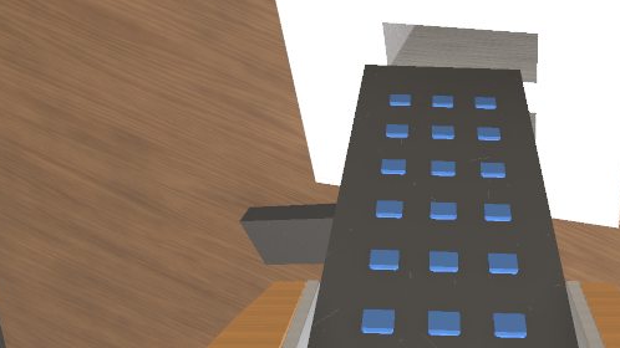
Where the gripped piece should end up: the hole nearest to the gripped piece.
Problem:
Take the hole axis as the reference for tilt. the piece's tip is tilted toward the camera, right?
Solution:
no

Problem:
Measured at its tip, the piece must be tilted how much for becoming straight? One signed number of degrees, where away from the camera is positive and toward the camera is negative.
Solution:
-6°

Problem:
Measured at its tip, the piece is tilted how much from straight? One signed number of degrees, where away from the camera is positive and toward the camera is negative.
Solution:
+6°

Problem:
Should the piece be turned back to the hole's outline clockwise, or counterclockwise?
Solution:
counterclockwise

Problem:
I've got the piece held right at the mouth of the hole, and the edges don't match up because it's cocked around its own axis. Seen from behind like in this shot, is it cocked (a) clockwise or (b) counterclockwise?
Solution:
a

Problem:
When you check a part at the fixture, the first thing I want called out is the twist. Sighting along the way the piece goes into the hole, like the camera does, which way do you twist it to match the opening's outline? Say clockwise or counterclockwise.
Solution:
counterclockwise

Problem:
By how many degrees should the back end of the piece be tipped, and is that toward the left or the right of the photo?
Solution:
14°, toward the left.

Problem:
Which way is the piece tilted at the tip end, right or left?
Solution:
Left

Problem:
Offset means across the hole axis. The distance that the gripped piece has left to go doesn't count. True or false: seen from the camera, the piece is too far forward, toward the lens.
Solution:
False

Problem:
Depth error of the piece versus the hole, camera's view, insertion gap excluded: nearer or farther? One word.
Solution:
farther

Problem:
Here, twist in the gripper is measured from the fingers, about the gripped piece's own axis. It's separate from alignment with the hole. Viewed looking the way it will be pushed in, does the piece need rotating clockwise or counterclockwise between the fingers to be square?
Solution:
counterclockwise
